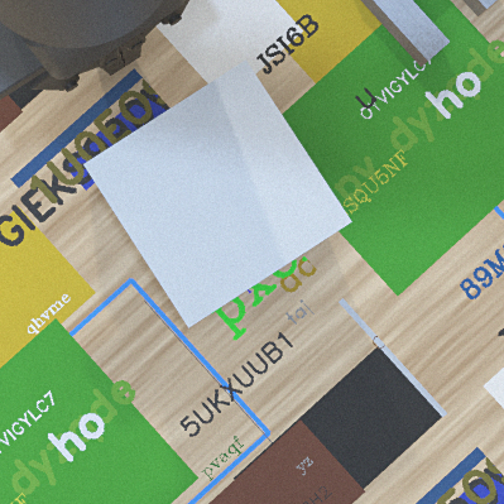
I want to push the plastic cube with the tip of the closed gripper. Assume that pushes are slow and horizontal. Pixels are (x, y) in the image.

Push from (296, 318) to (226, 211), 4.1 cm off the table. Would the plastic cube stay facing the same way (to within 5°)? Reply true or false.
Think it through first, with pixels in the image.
In the image, it goes mostly up.
The center of mass is at (215, 199).
The push's line passes through the center of mass.
Pushing up, through the center of mass, slides it with almost no turn.
Answer: true
